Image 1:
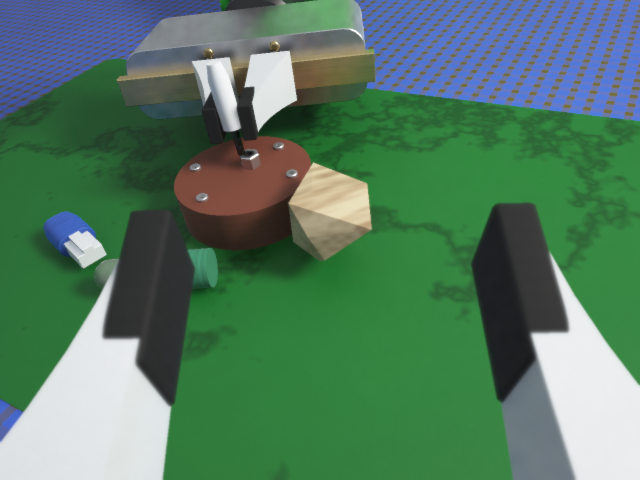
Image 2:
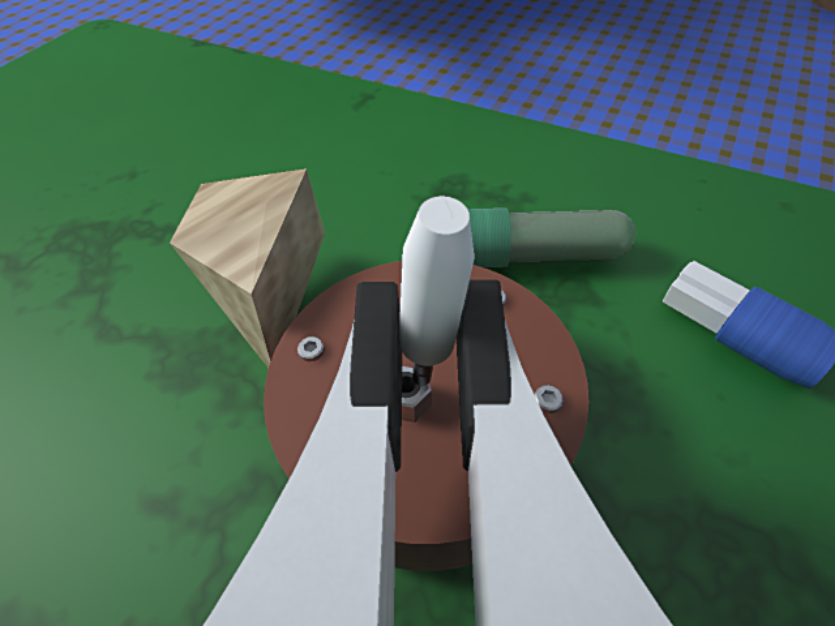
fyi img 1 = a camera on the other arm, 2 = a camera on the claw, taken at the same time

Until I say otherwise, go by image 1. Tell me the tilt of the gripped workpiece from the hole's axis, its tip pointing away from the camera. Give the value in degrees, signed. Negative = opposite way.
-6

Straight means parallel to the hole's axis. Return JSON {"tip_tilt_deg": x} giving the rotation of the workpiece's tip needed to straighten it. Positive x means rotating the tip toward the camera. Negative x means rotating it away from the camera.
{"tip_tilt_deg": -6}

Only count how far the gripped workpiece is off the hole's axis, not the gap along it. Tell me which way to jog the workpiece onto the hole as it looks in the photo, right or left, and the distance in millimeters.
Right, 3.1 millimeters

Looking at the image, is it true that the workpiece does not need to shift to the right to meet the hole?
No

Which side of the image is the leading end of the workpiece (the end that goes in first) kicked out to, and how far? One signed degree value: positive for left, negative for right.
-3°

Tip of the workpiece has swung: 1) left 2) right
2

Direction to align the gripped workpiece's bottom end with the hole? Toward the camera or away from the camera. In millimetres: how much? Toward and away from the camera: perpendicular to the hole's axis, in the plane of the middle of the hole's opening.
Away, 0.3 mm
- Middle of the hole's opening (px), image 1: [248, 153]
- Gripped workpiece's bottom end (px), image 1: [242, 154]
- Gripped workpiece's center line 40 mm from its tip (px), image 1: [215, 70]
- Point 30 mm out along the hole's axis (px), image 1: [234, 93]
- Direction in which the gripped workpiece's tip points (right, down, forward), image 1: [0.20, 0.80, 0.57]
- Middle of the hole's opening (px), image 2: [405, 384]
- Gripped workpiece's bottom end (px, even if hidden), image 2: [421, 378]
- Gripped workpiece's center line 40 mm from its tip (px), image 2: [441, 233]
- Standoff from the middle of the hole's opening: 0.3 mm
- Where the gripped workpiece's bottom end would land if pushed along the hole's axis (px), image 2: [421, 379]
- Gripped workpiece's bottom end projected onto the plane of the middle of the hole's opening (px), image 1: [242, 155]

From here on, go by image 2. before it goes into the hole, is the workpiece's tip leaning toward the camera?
no

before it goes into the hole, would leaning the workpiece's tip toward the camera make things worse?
no

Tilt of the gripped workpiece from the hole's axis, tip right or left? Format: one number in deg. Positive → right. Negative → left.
-4

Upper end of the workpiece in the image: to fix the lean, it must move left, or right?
left
